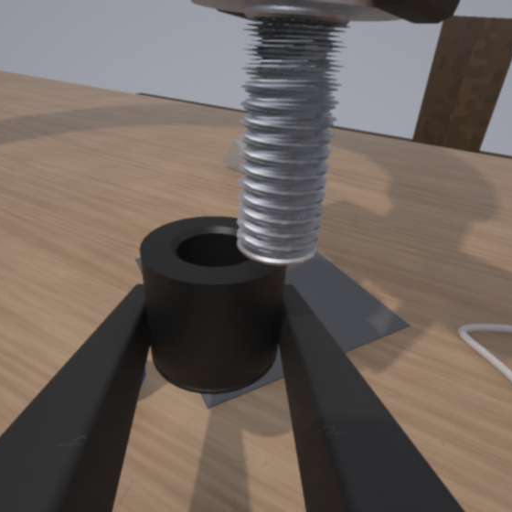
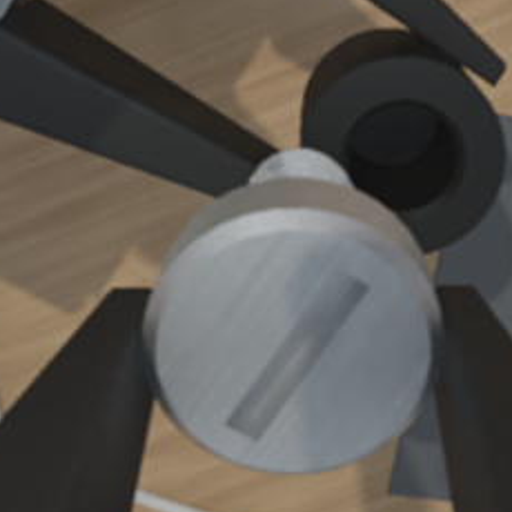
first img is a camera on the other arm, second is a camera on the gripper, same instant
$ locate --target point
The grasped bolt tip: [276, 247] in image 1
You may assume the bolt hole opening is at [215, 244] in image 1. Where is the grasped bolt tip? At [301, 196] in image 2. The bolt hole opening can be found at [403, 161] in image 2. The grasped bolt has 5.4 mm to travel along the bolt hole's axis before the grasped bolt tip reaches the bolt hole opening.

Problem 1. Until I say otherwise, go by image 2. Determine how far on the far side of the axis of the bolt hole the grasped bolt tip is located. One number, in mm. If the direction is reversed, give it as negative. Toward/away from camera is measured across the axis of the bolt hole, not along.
1.7

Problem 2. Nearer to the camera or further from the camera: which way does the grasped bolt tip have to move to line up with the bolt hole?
nearer

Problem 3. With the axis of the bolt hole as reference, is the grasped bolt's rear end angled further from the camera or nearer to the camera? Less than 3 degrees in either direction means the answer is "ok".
ok

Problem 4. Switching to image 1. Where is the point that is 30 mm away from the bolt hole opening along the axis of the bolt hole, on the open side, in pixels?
[215, 100]

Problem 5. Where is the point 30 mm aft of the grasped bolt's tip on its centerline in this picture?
[291, 76]

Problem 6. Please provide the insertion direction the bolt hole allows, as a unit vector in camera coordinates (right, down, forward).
[-0.07, 0.86, 0.50]

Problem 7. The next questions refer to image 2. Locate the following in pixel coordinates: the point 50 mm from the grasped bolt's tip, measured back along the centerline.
[295, 356]

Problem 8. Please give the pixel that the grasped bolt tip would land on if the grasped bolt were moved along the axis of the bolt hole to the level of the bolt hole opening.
[301, 185]

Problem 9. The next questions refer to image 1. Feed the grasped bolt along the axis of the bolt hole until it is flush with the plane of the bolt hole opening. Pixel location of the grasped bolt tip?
[274, 270]

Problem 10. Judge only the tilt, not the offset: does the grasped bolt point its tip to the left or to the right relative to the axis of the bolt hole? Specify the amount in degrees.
0 degrees
